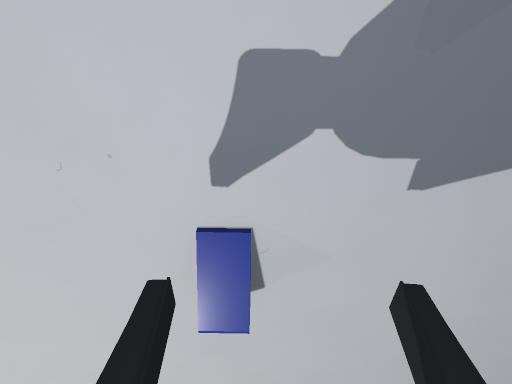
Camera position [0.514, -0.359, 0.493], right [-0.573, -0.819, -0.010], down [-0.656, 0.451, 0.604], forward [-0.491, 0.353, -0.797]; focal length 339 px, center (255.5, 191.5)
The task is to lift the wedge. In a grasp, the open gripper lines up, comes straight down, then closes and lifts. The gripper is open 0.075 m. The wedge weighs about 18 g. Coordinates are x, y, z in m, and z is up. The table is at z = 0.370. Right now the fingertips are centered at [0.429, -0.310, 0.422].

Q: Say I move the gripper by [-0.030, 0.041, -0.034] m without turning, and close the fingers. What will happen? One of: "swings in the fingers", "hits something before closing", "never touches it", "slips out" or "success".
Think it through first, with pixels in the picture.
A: Open fingertips: [168, 292] and [316, 295]
Their height above the table: 0.017 m
Way in: clear.
The fingers overlap it by 0.003 m from their tips.
Width at the pads: 0.026 m
Once gripped, the pads press on it head-on.
Weight: about 18 g
Center of mass: [225, 284], 0.001 m horizontally from the middle of where it's gripped
The pads can hold that.
Answer: success

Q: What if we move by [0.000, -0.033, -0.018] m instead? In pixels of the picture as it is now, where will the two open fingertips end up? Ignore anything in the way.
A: [252, 214] and [467, 218]

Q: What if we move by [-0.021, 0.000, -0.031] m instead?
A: [220, 255] and [389, 258]

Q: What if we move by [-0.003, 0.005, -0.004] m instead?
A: [169, 290] and [378, 294]

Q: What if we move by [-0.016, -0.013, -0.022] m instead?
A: [235, 253] and [422, 256]

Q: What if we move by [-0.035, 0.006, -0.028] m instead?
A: [229, 283] and [391, 286]
